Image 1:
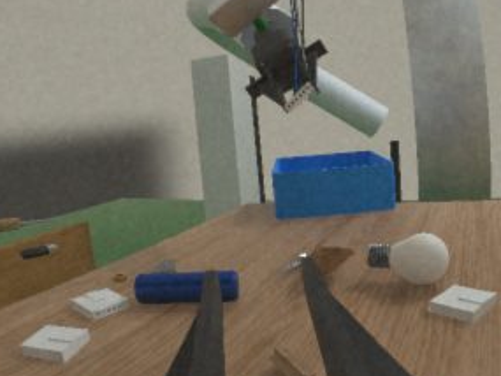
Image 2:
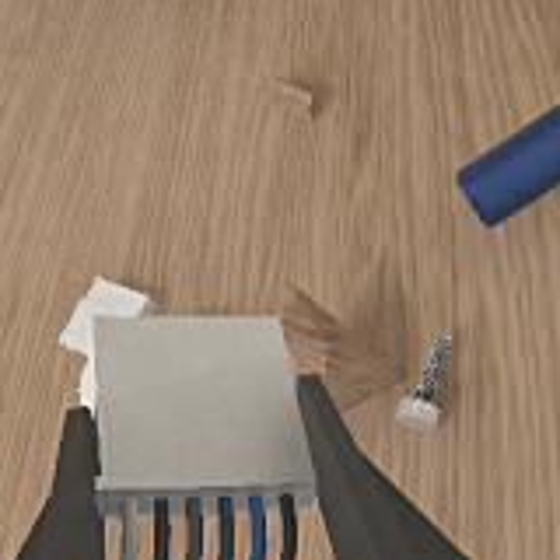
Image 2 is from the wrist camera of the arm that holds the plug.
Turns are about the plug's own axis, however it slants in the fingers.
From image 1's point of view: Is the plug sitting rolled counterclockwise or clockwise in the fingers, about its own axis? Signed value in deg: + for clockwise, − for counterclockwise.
-13.0
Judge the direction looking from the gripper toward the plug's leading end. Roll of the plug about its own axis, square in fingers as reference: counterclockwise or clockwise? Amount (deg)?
Clockwise, 13.0 degrees
